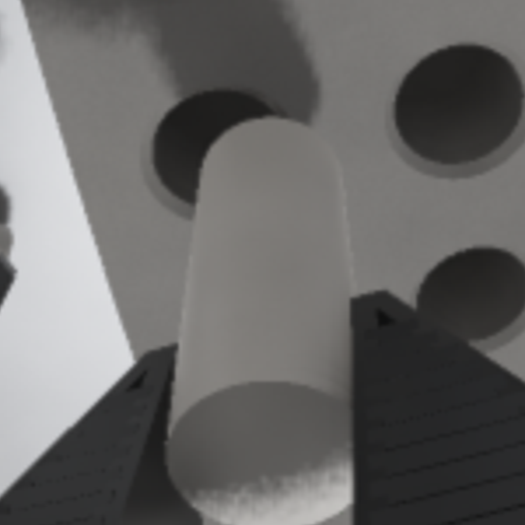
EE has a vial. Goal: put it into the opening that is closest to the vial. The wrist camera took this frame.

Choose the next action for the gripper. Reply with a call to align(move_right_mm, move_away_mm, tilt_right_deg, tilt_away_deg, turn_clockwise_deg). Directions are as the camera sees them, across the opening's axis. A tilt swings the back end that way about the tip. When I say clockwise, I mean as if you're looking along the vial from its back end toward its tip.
align(-7.8, 2.1, 5, 3, 0)
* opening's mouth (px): [220, 156]
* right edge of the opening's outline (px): [288, 147]
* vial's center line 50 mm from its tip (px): [269, 378]
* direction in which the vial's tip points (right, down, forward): [-0.05, -0.56, 0.83]
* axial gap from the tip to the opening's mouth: 13.4 mm
